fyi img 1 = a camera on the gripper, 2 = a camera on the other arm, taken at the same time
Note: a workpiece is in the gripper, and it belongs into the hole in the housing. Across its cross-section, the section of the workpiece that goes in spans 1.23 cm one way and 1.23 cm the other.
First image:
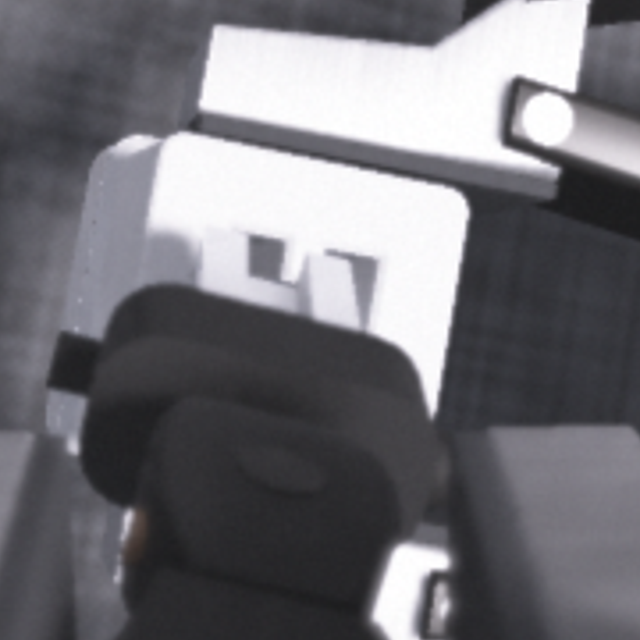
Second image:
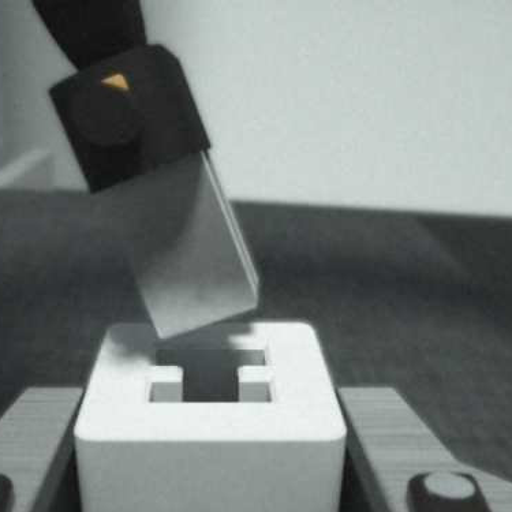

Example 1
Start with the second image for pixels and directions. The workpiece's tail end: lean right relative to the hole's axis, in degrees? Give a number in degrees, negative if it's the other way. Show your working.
Tip at (213, 311)
30 mm back along its center line: (118, 73)
If it were straight, that would be at (213, 52)
The difference has a component of 98.5 px left
At about 9.05 px/mm, that's 98.5 / 9.05 = 10.9 mm
Its tail end leans asin(10.9 / 30) = 21° that way, so its tip points right
=> -21
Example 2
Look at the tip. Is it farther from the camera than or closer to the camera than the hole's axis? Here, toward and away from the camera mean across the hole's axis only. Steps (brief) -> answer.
The second image: tip at (213, 311), hole at (210, 370)
The first image: tip at (257, 307), hole at (294, 321)
Let g be the gap along the axis, d the offset away from the second image's camera, and s the offset to the right in the second image
s ≈ 0.4 mm
In the second image it looks 7.3 mm out along the axis: 0.88 g + 0.47 d = 7.3
In the first image it looks -3.1 mm out along the axis: 0.27 g - 0.95 d + 0.13 s = -3.1
Solving: g = 5.7 mm, d = 4.9 mm
=> farther
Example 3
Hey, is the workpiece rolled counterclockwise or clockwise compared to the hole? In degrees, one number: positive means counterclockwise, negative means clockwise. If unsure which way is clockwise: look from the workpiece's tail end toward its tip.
-3
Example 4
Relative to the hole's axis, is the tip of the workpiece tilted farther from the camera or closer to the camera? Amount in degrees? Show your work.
If it were straight, the workpiece would be seen about 67° from end-on
It's seen about 78° from end-on
Its tail end leans 78 - 67 = 11° farther from the camera, so its tip points closer to the camera
=> closer, 11°
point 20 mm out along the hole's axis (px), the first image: (365, 324)
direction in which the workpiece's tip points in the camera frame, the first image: [-0.01, -0.30, 0.95]
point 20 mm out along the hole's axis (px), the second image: (210, 208)
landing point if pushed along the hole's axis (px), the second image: (213, 351)
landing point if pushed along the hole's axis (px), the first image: (241, 307)
